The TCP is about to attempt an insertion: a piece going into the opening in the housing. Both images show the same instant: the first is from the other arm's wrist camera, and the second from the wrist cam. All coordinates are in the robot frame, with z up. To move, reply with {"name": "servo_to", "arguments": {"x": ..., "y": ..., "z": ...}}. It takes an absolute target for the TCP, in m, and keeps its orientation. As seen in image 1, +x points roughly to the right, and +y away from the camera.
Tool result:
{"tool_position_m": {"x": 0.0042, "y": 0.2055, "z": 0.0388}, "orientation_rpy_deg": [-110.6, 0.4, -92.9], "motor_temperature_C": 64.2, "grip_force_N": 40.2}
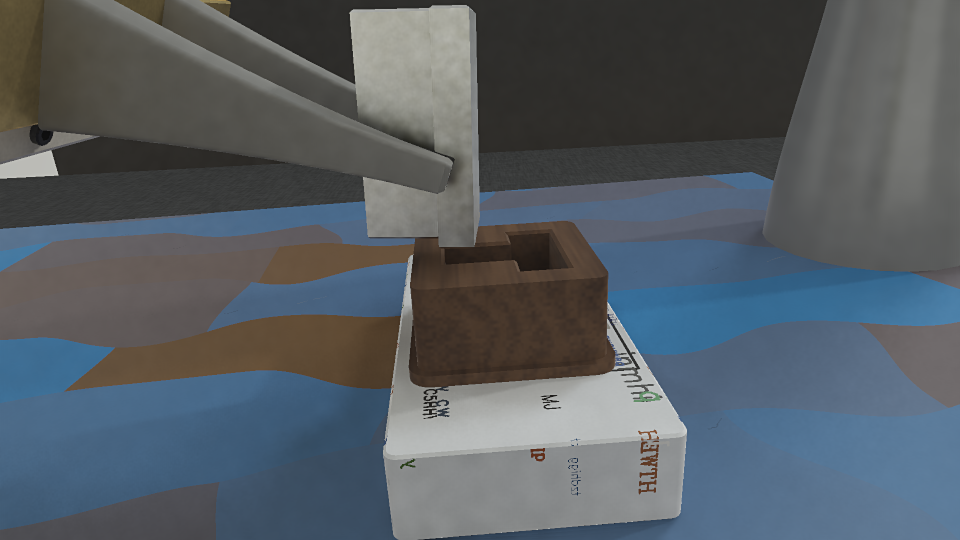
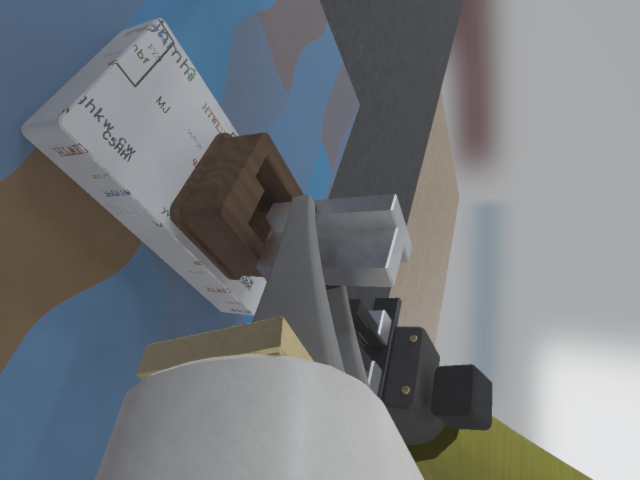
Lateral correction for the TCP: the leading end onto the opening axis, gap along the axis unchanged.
{"name": "servo_to", "arguments": {"x": 0.0219, "y": 0.2106, "z": 0.0388}}
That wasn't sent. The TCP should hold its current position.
{"name": "servo_to", "arguments": {"x": 0.0042, "y": 0.2055, "z": 0.0388}}
